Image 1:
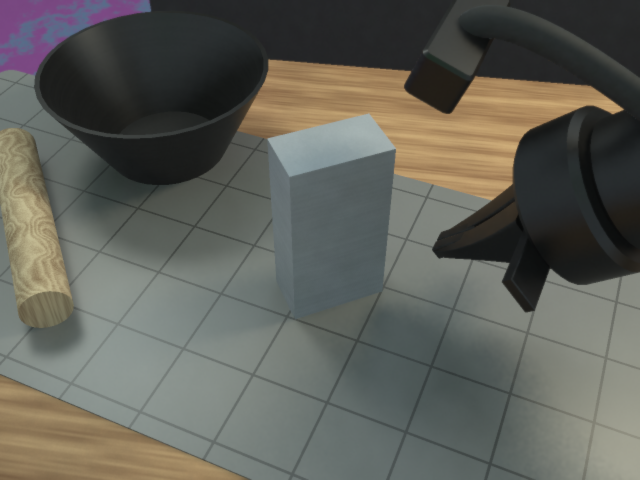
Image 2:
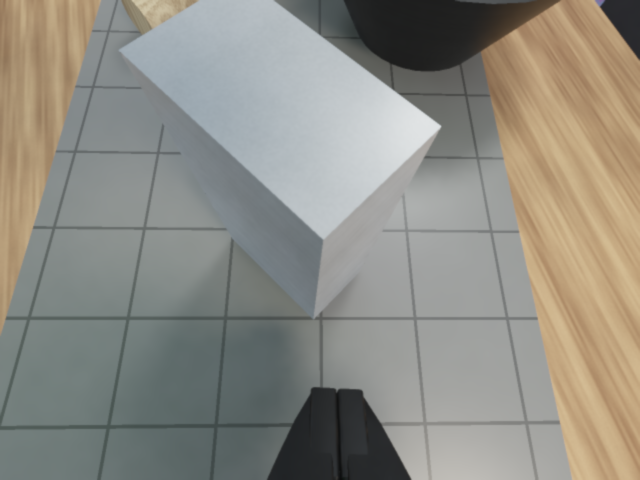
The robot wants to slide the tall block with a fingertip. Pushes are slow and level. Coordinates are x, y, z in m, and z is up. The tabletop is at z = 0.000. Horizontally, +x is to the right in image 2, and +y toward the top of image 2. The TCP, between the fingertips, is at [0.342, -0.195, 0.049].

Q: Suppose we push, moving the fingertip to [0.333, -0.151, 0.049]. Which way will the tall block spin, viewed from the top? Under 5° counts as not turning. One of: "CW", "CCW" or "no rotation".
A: no rotation
